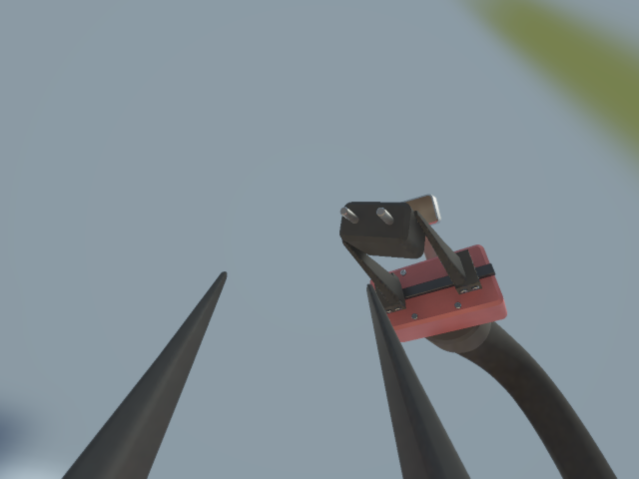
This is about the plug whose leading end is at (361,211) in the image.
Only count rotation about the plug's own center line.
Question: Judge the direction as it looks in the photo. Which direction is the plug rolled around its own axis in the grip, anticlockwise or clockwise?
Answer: clockwise
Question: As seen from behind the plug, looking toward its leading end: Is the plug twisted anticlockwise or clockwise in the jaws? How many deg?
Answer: anticlockwise, 22.9°
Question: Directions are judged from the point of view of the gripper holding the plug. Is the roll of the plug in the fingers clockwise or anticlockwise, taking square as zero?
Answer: anticlockwise
